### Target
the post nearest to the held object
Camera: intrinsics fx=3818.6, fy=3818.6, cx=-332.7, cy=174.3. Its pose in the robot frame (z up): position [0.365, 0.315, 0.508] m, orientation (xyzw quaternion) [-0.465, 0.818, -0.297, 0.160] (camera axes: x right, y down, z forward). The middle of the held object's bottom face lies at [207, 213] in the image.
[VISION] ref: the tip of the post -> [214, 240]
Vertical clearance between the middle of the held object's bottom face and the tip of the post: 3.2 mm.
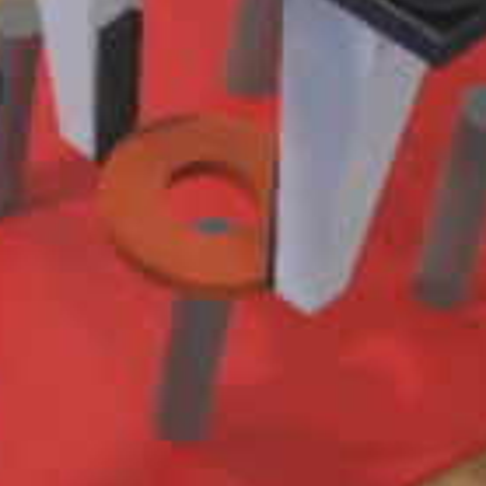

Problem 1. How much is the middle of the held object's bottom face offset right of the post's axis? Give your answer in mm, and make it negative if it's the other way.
-1.9

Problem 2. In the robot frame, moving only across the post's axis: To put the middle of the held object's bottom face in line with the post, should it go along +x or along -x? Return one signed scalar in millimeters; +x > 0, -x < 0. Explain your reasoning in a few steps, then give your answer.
Move right ≈ 1.9 mm, along [-0.70, -0.71, 0.00]
Move farther from the camera ≈ -2.3 mm, along [0.71, -0.70, 0.00]
x: 1.9 × -0.7 + -2.3 × 0.71 = -3.0 mm
Final answer: -3.0

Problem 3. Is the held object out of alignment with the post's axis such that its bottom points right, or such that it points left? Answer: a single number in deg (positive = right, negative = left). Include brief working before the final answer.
Bottom at [207, 213]
10 mm back along its center line: [215, 172]
If it were straight, that would be at [215, 172]
The difference has a component of 0.0 px right
At about 6.69 px/mm, that's 0.0 / 6.69 = 0.0 mm
Its upper end leans asin(0.0 / 10) = 0° that way
Final answer: 0

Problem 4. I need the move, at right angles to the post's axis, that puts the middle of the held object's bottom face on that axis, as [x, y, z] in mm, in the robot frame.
[-3.0, 0.3, 0.0]

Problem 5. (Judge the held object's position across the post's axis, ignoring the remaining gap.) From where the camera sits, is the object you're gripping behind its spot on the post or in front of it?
Behind

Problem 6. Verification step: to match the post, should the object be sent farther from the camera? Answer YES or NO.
NO

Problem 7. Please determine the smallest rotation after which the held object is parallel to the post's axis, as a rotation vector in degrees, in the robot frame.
[0, 0, 0]

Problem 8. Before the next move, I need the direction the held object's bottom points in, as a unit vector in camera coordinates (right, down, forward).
[-0.01, 0.63, 0.77]

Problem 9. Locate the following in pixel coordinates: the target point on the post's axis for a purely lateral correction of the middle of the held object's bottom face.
[217, 227]

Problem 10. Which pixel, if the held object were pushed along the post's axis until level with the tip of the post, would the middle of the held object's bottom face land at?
[204, 226]
